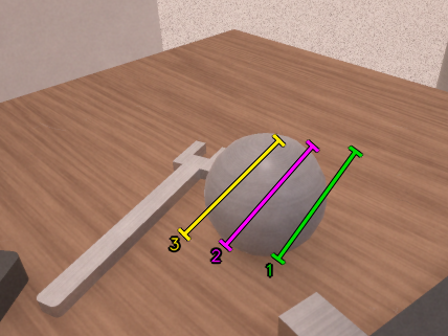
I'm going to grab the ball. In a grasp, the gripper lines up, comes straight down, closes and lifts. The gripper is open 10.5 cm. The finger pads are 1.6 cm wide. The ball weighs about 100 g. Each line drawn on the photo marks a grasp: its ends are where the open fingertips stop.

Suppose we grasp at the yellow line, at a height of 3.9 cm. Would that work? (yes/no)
yes
